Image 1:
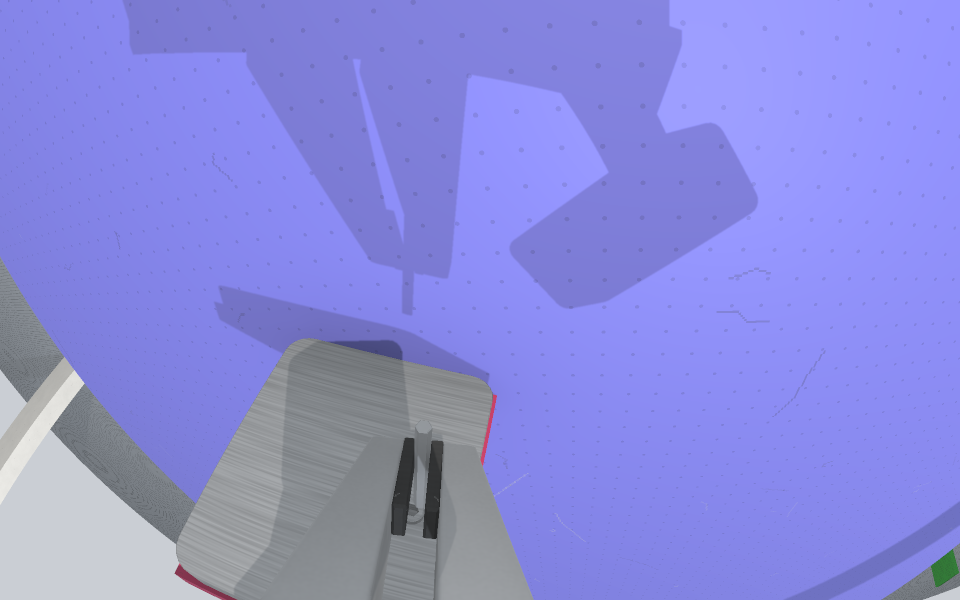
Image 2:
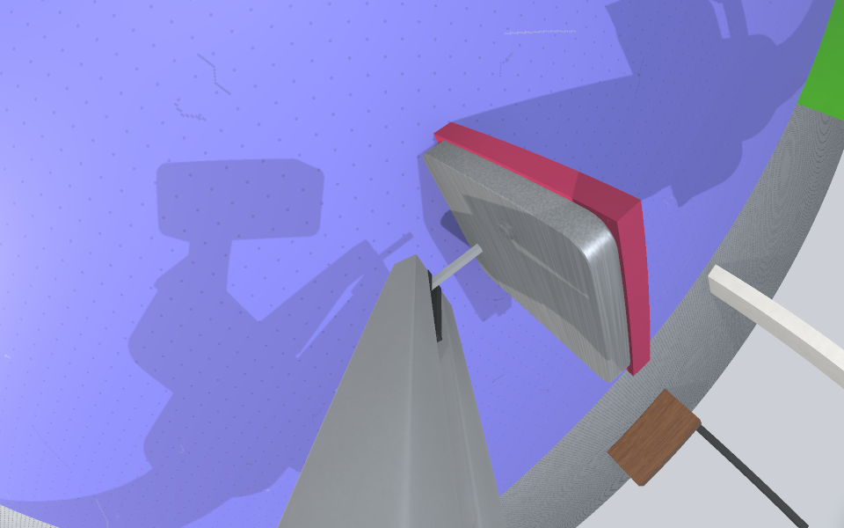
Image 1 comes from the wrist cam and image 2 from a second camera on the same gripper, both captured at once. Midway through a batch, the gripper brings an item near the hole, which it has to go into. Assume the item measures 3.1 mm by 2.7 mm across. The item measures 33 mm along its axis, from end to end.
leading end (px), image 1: (420,503)
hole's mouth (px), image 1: (411,509)
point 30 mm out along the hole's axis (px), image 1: (412,450)
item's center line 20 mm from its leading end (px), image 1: (421,462)
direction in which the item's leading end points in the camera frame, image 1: [-0.12, 0.76, 0.64]
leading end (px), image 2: (479,247)
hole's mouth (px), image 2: (503,232)
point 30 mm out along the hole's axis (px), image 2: (421,295)
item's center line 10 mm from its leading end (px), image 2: (452,268)
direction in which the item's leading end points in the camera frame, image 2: [0.80, -0.60, 0.08]
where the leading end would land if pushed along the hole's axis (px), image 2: (503,229)
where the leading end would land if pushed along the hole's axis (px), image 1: (419,517)
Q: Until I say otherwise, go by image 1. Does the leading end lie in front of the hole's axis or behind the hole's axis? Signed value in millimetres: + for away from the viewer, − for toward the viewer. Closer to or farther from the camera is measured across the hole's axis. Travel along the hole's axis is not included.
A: -2
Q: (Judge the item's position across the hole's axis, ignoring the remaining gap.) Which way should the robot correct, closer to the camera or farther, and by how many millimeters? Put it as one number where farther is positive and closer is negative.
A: +2 mm
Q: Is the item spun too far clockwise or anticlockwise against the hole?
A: anticlockwise
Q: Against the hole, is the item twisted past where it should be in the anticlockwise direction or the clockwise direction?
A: anticlockwise
